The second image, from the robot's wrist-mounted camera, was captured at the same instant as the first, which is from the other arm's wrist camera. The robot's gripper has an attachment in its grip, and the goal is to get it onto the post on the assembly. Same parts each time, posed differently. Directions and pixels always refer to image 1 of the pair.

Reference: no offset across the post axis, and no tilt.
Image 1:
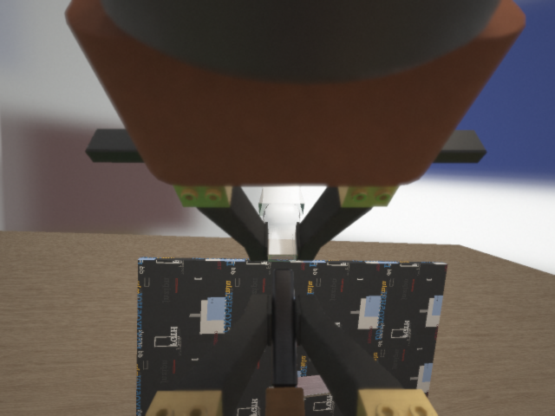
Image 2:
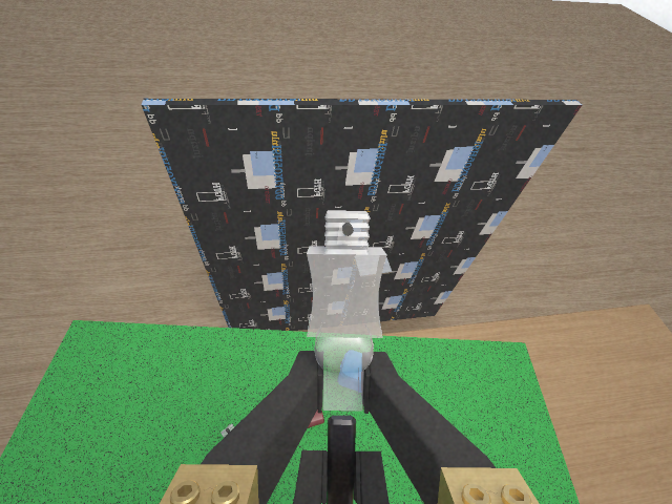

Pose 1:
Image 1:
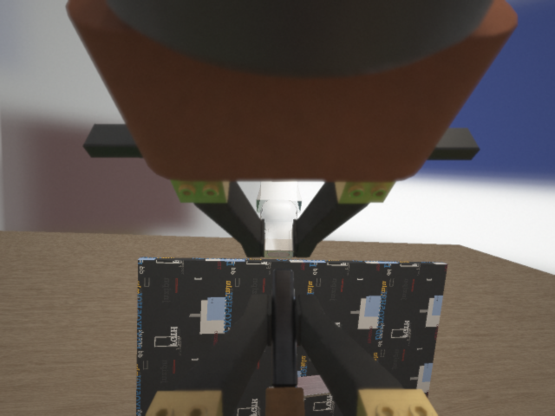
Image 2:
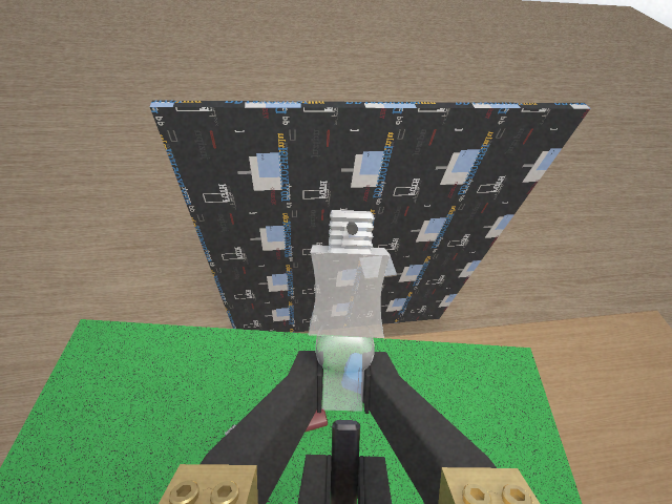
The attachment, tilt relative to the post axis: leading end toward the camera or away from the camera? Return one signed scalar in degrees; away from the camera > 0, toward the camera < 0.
-1
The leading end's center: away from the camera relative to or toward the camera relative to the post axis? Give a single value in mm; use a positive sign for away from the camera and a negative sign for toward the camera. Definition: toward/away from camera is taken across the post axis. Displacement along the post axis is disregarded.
-0.1
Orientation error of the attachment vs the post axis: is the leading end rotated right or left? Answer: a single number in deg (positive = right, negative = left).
-1
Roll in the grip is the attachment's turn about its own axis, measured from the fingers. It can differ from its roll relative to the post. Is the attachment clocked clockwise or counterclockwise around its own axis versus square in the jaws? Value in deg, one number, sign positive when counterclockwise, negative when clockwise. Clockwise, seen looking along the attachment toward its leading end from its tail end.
0
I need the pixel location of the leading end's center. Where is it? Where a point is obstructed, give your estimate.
(278, 254)
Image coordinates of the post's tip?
(282, 269)

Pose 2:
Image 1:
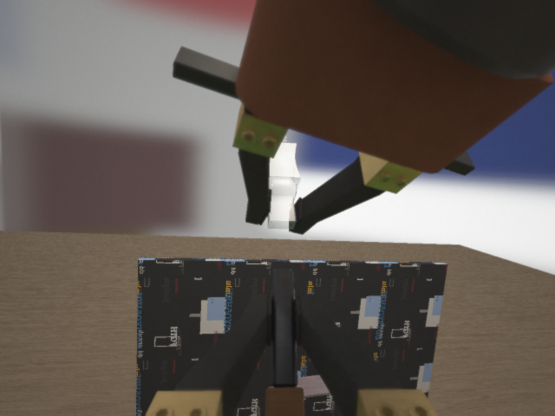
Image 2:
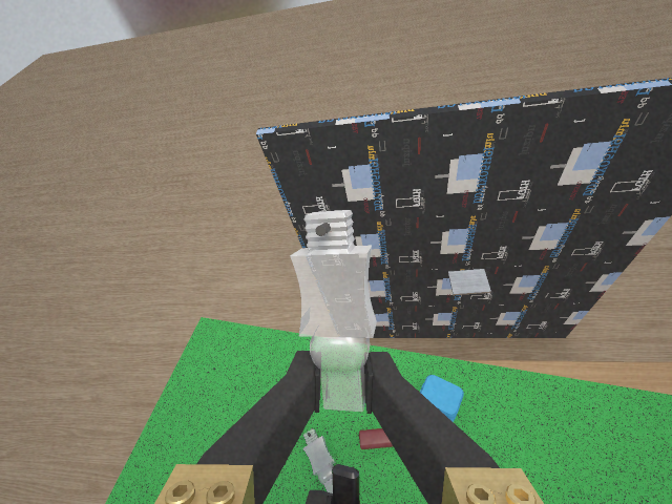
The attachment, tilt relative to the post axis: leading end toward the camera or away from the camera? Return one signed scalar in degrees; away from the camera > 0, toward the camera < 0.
1
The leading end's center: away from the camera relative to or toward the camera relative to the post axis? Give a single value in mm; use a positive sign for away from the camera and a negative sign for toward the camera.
2.2
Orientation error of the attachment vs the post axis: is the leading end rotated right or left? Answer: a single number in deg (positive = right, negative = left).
3
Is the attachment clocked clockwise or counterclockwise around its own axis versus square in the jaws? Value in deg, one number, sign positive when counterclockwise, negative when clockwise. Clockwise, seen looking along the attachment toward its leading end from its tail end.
-13
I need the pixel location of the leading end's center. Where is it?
(281, 225)
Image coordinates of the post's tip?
(282, 269)

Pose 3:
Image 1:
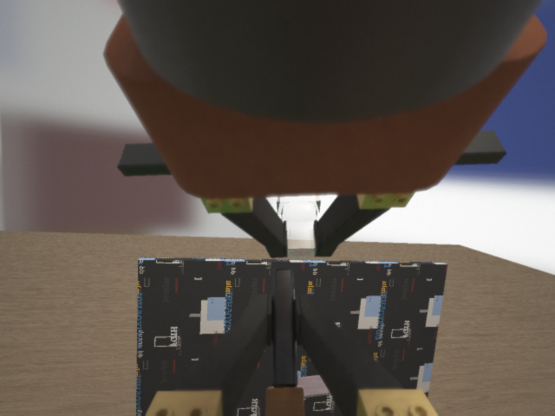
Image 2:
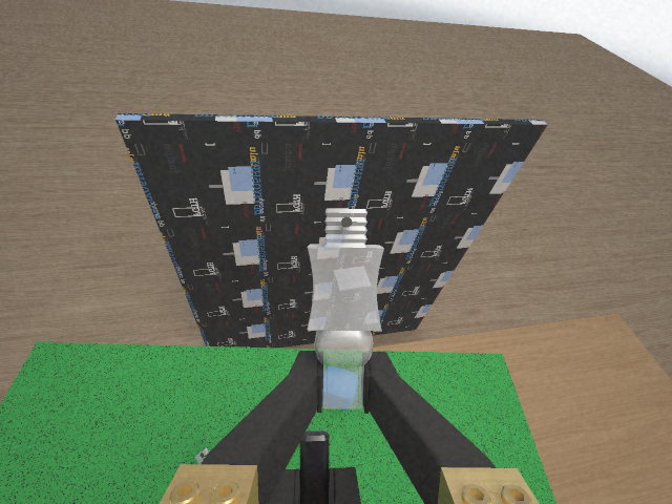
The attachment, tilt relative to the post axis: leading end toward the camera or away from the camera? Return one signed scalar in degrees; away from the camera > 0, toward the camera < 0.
-3
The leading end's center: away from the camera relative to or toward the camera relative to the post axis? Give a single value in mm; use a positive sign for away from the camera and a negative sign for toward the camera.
3.4
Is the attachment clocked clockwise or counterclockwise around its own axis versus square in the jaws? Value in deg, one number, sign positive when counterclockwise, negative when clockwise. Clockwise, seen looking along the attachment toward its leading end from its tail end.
0
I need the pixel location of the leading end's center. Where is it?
(301, 253)
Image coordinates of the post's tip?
(282, 269)

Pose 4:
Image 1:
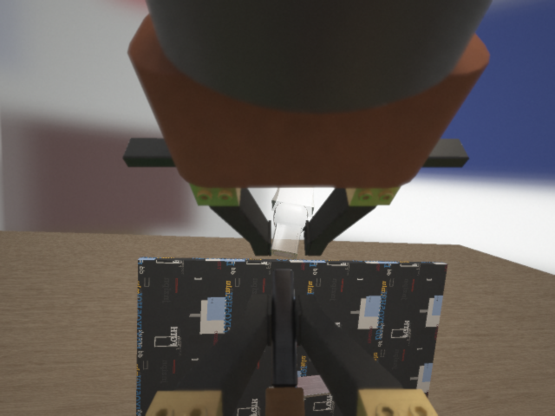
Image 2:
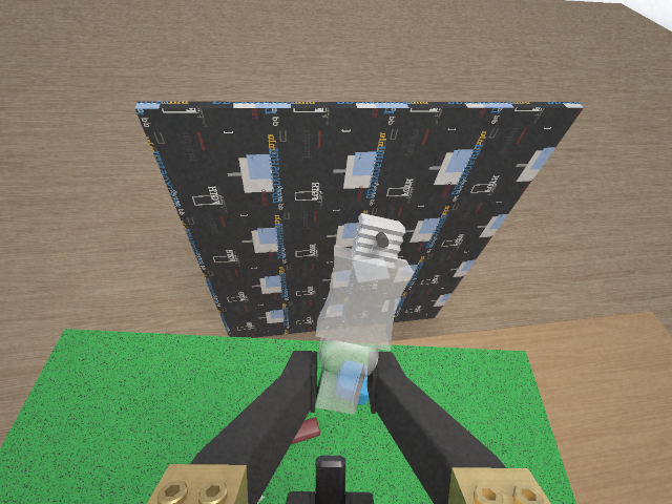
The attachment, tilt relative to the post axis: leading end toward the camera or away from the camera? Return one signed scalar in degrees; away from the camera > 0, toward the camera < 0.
4
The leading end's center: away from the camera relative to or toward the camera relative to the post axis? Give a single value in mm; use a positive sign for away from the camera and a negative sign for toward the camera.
11.9
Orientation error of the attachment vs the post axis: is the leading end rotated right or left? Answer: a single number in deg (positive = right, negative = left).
-11
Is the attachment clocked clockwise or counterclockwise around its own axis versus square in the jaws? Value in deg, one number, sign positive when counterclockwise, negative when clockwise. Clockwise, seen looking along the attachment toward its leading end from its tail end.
0
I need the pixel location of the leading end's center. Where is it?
(283, 254)
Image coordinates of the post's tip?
(282, 269)
